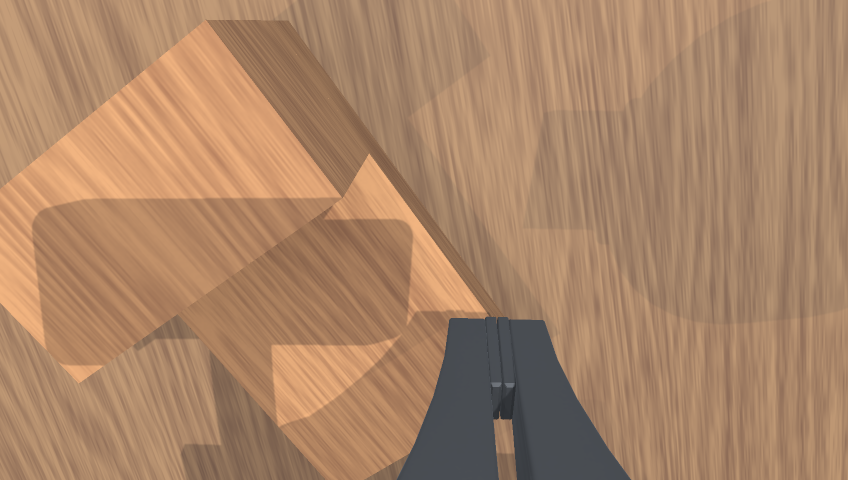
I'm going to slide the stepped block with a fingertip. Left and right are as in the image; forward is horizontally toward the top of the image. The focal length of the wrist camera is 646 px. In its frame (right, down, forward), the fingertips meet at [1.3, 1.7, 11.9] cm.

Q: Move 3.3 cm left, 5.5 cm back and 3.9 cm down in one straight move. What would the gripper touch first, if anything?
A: The stepped block
